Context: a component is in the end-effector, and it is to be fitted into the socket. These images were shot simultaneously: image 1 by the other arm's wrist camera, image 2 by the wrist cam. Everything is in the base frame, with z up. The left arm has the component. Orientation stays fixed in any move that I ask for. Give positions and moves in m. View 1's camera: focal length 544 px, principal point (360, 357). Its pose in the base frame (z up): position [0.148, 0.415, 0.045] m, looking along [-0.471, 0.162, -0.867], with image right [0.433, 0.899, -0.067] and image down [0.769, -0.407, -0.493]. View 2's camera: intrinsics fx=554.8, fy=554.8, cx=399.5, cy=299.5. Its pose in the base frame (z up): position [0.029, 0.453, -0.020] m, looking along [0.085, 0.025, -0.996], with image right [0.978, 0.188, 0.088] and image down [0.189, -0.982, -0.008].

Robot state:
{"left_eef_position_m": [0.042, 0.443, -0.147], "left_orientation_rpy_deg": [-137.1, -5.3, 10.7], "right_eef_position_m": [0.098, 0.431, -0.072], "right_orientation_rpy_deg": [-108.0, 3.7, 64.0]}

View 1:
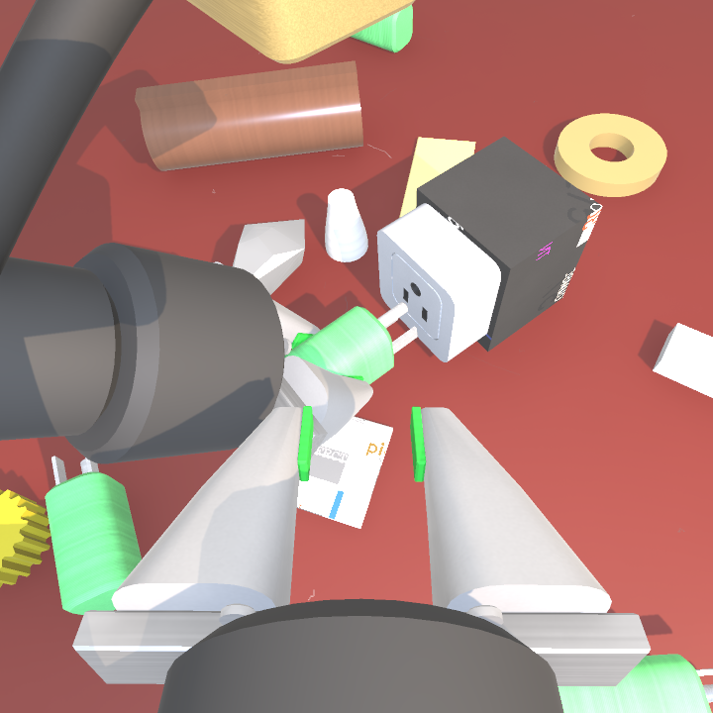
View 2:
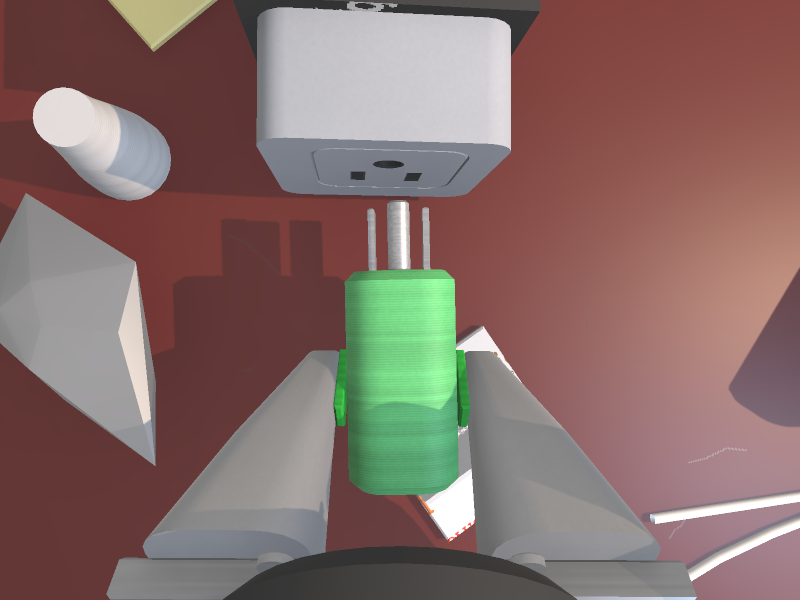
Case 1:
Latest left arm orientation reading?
[-137.1, -5.3, 10.7]

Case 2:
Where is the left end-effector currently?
[0.042, 0.443, -0.147]

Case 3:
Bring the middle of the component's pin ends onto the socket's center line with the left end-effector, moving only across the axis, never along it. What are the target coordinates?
[0.039, 0.442, -0.144]

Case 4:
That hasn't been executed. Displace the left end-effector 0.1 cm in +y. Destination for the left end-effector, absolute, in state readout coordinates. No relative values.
[0.042, 0.444, -0.147]
